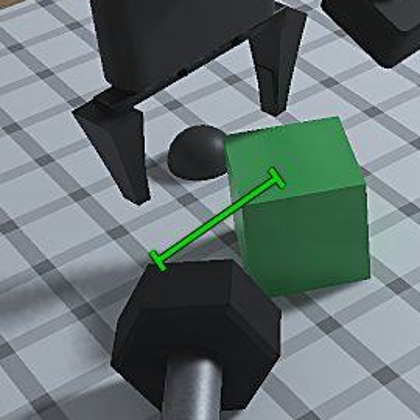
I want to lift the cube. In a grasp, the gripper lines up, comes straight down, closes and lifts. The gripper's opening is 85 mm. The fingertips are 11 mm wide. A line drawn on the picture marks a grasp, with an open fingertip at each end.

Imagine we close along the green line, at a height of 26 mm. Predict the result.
A finger hits the cube on the way in.
